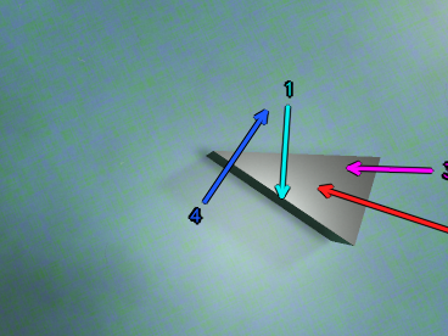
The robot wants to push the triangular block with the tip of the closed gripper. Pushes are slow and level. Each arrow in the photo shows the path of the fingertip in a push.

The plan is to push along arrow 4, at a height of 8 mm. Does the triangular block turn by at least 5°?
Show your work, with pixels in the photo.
The push goes from (204, 201) to (265, 112).
In the photo, it goes mostly up.
The center of mass is at (305, 185).
The push's line passes left of the center of mass.
Pushing up, left of the center of mass, turns it clockwise.
Answer: Yes
